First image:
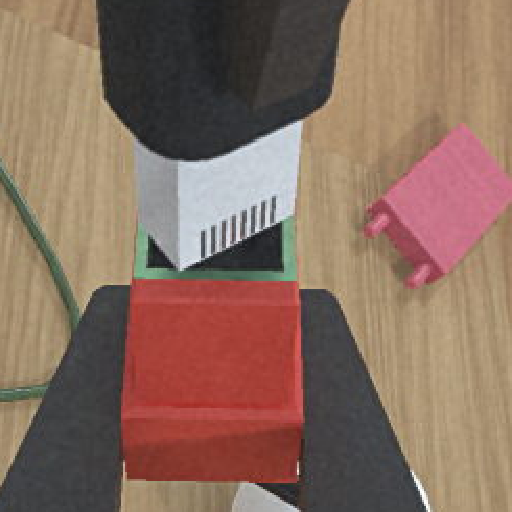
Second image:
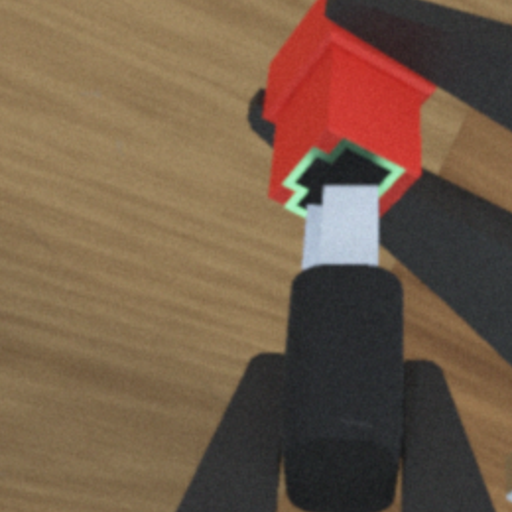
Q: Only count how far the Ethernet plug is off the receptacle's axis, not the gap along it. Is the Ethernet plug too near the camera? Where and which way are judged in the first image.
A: Yes
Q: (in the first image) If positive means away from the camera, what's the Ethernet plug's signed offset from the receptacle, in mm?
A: -2 mm
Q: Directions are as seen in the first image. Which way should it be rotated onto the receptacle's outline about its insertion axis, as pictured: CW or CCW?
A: CW
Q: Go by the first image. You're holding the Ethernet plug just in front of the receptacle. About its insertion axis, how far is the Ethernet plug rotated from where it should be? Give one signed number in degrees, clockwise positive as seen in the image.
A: -34°
